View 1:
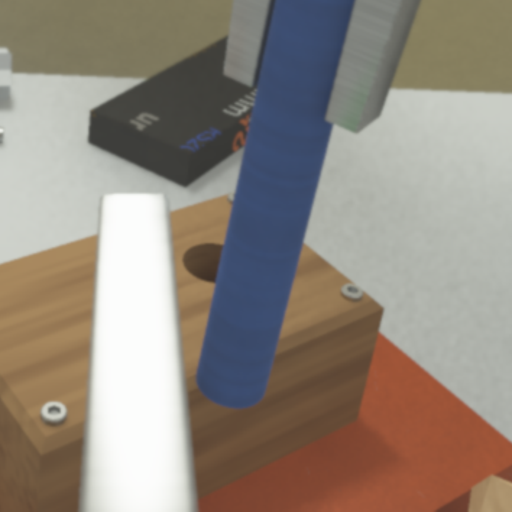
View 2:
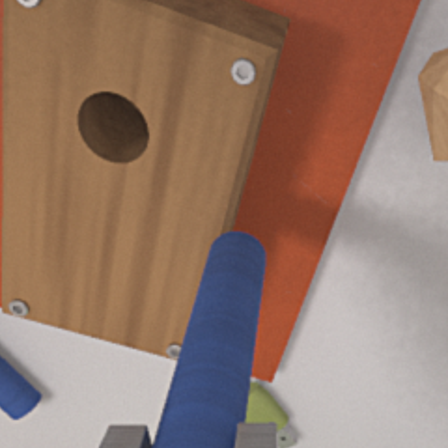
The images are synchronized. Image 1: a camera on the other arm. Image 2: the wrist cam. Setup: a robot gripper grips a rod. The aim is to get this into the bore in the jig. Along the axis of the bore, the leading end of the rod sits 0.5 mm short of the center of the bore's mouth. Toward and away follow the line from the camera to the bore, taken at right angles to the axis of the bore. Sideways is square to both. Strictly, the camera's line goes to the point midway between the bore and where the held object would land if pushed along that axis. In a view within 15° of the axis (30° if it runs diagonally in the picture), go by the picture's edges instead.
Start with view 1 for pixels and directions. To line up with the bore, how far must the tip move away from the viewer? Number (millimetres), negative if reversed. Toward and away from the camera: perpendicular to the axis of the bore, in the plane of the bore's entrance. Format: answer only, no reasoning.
38.5
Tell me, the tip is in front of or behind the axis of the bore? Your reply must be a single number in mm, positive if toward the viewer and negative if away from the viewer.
38.5
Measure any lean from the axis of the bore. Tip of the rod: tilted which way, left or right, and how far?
3° to the left
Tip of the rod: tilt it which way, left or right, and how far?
3° to the right
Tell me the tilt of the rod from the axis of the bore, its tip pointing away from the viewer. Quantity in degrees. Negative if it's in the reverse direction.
0
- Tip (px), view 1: [230, 381]
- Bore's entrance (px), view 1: [215, 262]
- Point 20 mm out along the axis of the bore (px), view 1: [226, 189]
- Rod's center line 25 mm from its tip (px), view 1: [254, 281]
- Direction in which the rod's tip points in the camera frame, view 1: [-0.15, 0.88, 0.45]
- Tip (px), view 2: [237, 257]
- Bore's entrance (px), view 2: [113, 128]
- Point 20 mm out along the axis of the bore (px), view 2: [81, 163]
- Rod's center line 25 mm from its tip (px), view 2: [226, 313]
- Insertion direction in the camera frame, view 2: [0.04, -0.62, 0.78]
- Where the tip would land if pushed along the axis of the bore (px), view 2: [238, 256]
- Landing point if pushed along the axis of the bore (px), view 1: [230, 383]
